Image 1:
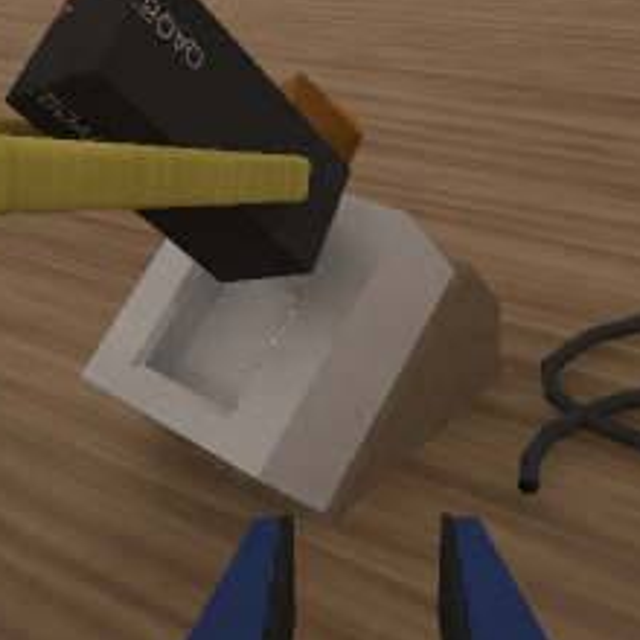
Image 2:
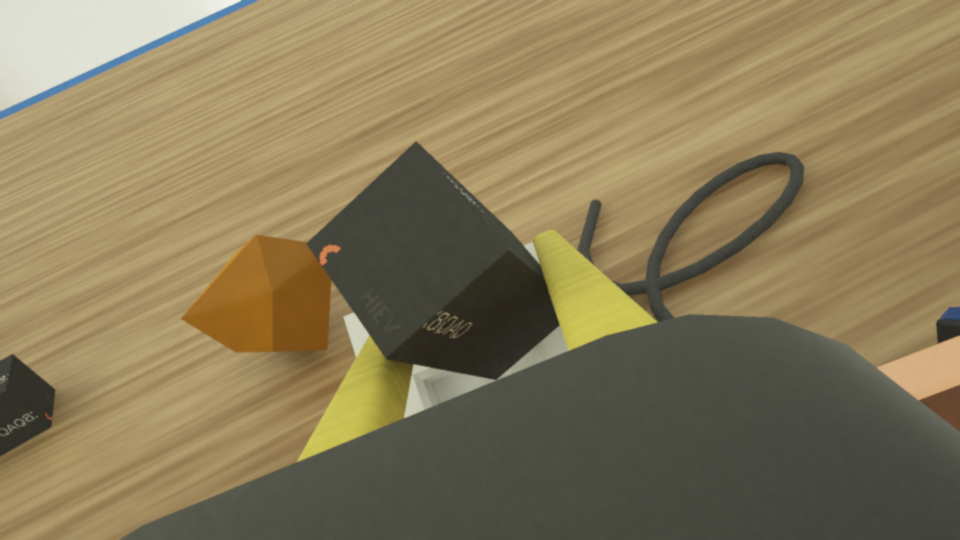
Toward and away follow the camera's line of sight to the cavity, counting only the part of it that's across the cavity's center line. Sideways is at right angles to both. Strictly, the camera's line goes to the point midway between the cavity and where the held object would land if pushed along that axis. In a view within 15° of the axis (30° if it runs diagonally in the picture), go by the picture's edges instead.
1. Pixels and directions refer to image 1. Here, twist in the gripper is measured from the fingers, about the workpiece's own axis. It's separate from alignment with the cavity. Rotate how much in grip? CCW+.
-17.1°

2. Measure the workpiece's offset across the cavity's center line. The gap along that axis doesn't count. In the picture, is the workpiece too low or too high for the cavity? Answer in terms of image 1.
It's too high in the picture.

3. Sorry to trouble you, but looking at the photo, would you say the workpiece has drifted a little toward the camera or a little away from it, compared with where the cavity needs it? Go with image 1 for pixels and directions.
toward

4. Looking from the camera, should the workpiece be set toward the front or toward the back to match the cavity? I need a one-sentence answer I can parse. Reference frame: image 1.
It should be set toward the back.

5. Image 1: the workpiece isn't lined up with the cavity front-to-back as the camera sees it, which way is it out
forward, toward the camera

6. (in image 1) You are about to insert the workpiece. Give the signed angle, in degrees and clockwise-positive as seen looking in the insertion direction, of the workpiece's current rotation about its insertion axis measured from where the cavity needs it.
-17.9°

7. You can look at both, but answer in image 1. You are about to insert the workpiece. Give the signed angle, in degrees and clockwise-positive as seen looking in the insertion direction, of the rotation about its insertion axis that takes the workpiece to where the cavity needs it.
+17.9°

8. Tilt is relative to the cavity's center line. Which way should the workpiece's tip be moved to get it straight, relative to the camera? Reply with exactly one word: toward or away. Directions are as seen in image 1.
away
